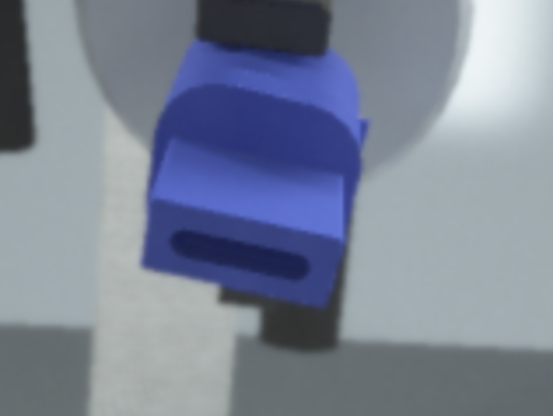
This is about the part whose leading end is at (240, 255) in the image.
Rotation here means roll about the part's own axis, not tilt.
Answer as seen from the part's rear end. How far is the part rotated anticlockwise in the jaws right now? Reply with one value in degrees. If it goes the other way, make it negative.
6
